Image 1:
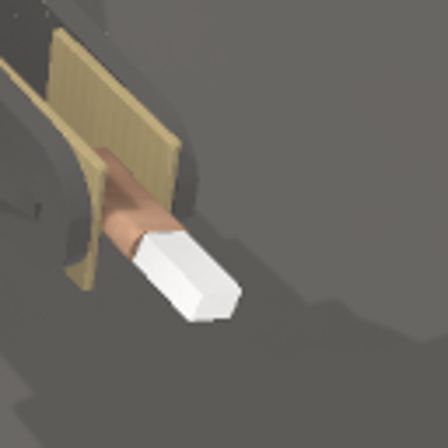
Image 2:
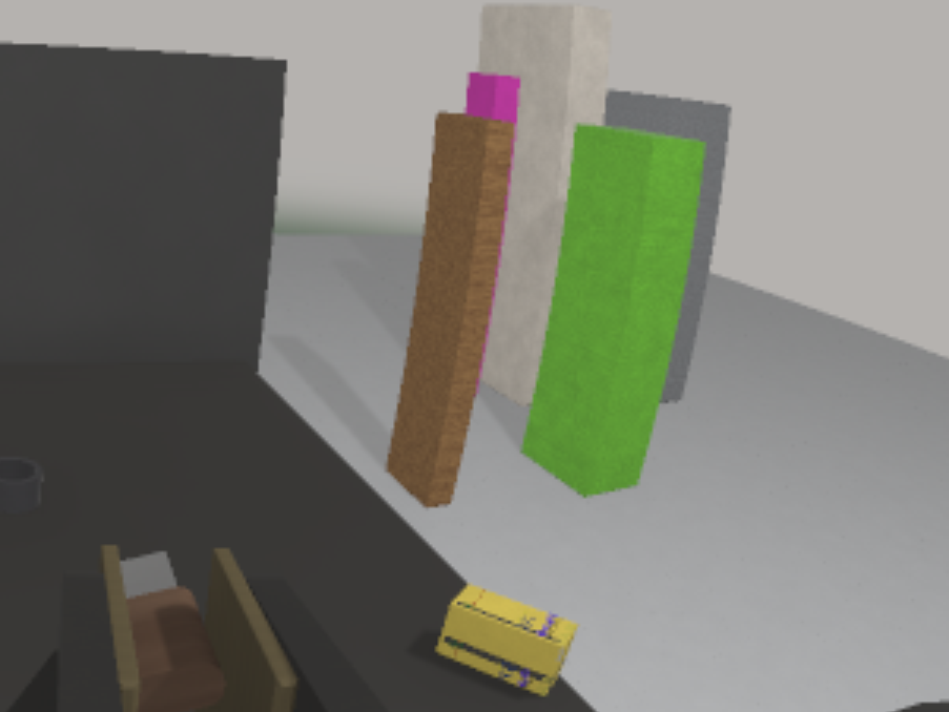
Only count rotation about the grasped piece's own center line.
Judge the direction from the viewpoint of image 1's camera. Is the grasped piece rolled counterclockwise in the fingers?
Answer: No

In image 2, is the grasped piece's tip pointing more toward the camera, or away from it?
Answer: Away
